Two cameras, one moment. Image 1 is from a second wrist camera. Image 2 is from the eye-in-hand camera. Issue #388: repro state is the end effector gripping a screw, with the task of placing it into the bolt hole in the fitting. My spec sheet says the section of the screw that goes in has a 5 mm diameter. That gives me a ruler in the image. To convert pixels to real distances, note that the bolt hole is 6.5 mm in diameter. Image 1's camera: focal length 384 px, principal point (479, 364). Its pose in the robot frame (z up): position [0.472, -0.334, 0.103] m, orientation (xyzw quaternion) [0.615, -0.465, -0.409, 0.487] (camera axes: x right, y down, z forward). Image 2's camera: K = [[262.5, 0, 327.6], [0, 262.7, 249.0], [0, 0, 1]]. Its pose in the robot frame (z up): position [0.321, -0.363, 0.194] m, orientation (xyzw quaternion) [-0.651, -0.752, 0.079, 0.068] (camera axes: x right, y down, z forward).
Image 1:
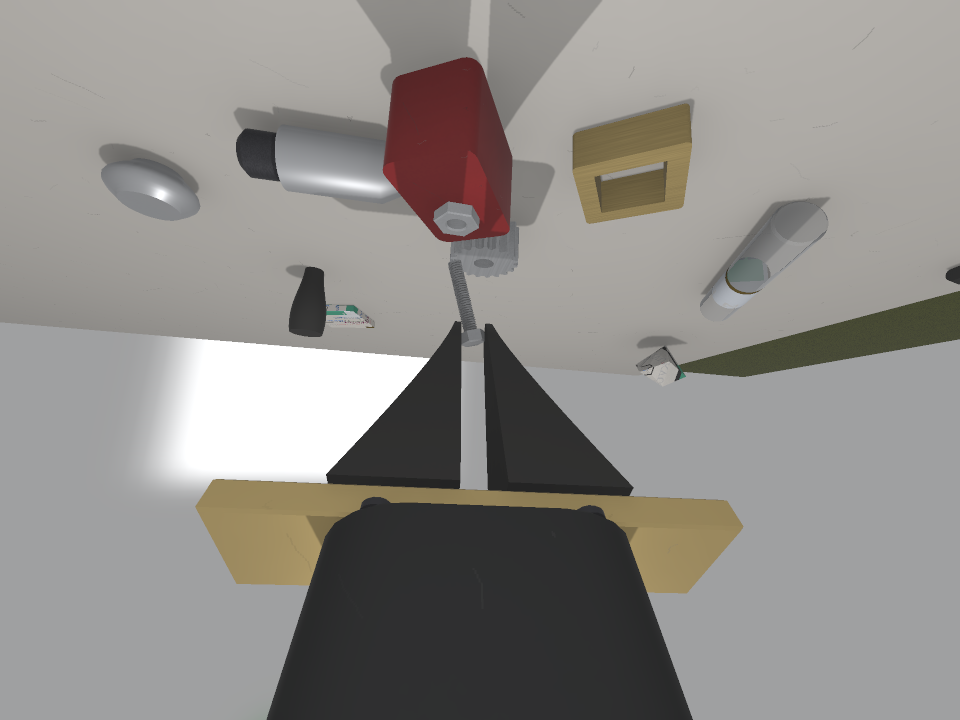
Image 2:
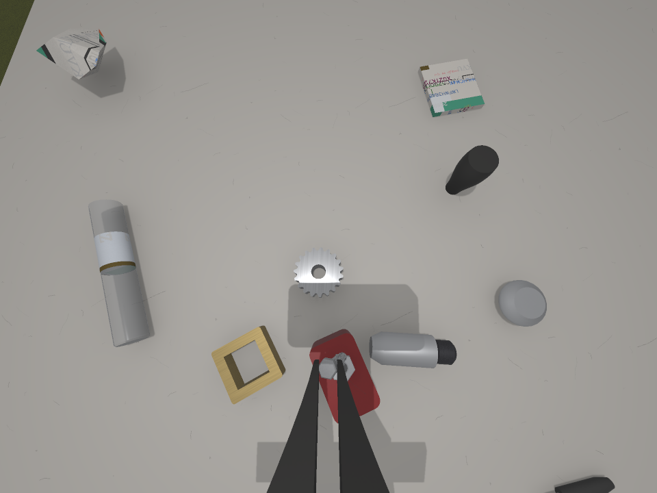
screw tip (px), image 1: (454, 262)
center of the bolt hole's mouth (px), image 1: (456, 225)
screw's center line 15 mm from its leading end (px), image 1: (463, 302)
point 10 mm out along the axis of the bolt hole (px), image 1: (454, 252)
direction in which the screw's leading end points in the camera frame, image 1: [-0.23, -0.96, 0.16]
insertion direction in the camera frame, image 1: [0.05, -0.98, 0.19]
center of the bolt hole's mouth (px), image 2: (341, 368)
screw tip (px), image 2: (342, 357)
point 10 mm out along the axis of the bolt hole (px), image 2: (342, 372)
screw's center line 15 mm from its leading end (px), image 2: (335, 362)
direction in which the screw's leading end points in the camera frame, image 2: [0.28, 0.20, 0.94]
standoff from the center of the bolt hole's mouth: 9.6 mm
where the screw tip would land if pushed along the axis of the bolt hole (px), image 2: (341, 353)
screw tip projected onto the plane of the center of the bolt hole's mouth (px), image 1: (456, 237)
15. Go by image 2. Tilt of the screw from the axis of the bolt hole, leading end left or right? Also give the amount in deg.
16 degrees right
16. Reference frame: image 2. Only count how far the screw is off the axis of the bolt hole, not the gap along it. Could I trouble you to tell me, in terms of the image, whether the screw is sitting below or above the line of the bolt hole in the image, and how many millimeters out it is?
Above, 7.8 mm
